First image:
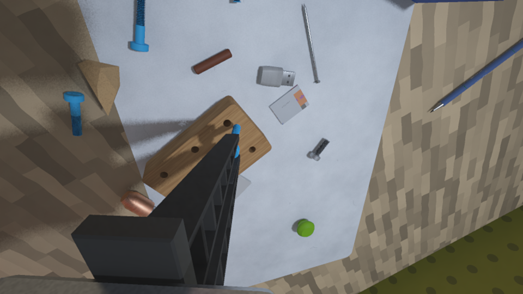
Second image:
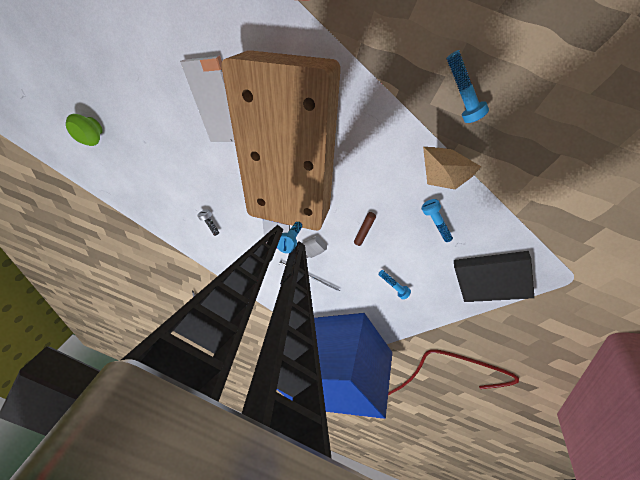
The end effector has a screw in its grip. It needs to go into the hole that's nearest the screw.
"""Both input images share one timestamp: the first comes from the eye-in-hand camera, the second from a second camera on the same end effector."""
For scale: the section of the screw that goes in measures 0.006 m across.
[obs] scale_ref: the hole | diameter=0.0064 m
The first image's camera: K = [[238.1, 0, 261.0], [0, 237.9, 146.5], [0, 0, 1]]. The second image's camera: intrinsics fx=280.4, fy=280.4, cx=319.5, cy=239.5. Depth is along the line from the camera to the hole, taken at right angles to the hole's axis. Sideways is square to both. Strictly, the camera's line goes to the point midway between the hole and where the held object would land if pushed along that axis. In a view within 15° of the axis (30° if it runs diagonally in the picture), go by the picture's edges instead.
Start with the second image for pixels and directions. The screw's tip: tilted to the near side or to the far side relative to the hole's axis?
far side

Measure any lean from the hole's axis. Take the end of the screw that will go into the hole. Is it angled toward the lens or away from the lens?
Away from the lens

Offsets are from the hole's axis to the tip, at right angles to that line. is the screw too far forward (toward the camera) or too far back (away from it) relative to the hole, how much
too far back, 6.0 mm

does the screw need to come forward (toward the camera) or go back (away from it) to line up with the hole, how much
forward, 6.0 mm

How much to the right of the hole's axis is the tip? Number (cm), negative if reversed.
-0.14
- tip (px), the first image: (237, 127)
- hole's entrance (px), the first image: (227, 123)
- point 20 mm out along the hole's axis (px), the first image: (231, 134)
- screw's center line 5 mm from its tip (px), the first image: (236, 130)
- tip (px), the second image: (298, 225)
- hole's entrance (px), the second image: (307, 212)
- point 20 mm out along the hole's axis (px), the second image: (297, 230)
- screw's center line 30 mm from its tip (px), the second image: (286, 243)
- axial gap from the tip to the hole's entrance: 0.95 cm
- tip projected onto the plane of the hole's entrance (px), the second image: (302, 216)
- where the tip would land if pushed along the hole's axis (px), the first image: (234, 122)

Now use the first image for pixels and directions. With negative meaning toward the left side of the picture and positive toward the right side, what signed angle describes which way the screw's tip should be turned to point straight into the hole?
-20.2°

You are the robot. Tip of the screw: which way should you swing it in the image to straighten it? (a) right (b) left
b
